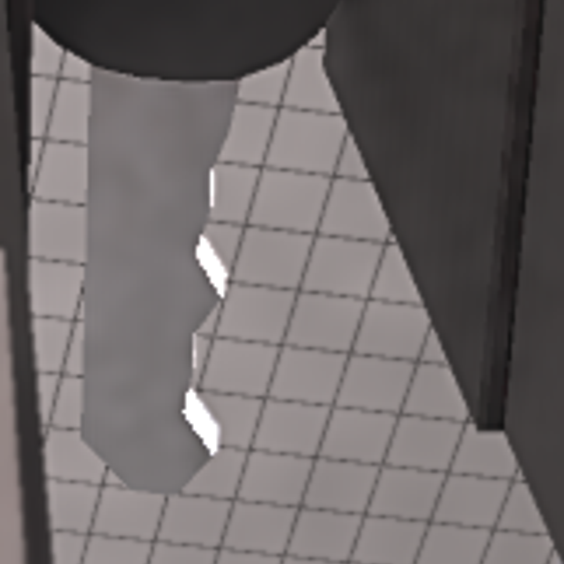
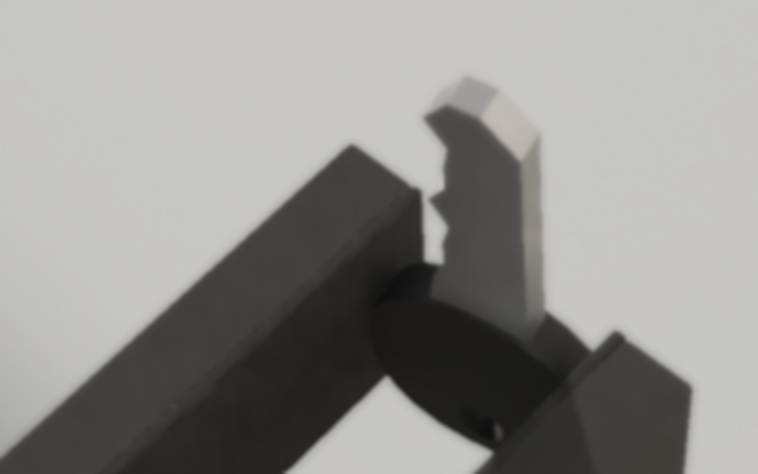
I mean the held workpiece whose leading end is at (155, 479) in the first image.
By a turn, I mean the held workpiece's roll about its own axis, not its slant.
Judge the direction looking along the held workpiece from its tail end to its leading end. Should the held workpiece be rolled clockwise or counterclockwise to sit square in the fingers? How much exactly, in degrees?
counterclockwise, 12°
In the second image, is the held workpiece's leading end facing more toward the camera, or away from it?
toward
